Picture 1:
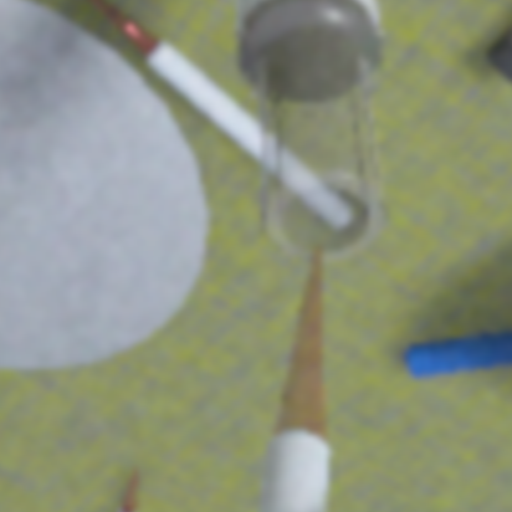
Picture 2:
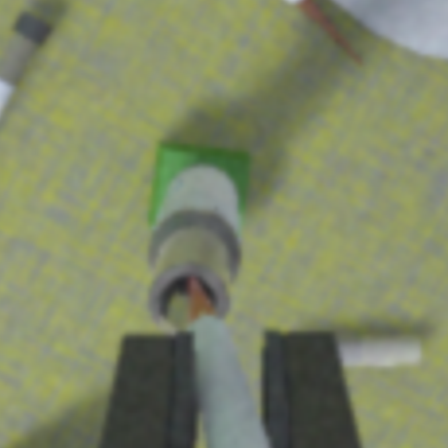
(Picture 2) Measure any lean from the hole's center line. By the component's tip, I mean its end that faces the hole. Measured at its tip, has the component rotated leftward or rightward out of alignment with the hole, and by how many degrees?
Leftward, 6°
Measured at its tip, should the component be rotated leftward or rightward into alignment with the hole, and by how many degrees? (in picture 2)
Rightward, 6°
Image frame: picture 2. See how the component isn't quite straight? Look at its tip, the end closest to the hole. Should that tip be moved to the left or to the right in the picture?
Right
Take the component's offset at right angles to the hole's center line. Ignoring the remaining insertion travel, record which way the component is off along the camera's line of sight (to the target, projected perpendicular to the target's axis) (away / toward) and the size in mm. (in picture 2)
Toward, 4.3 mm
